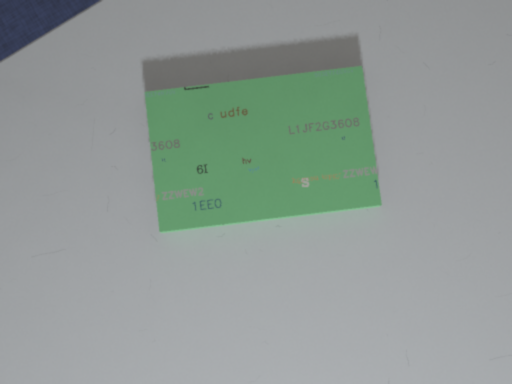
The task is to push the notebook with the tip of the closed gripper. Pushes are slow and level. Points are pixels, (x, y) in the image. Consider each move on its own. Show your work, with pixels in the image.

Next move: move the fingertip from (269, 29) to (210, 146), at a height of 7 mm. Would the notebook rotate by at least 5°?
Center of mass: (262, 149)
Looking along the push, its line passes 33 mm right of the center of mass.
Pushing on the right turns it counterclockwise.
Answer: Yes.

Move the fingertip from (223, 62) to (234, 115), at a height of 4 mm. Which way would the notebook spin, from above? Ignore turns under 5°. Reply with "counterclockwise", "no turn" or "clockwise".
Center of mass: (262, 149)
Looking along the push, its line passes 14 mm right of the center of mass.
Pushing on the right turns it counterclockwise.
Answer: counterclockwise

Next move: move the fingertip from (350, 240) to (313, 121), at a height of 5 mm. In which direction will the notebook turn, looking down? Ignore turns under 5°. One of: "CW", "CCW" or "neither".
Center of mass: (262, 149)
Looking along the push, its line passes 40 mm right of the center of mass.
Pushing on the right turns it counterclockwise.
Answer: CCW

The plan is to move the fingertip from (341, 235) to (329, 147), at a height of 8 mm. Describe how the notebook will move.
Center of mass: (262, 149)
Looking along the push, its line passes 46 mm right of the center of mass.
Pushing on the right turns it counterclockwise.
Answer: It slides, and turns counterclockwise by about 25° (seen from above).
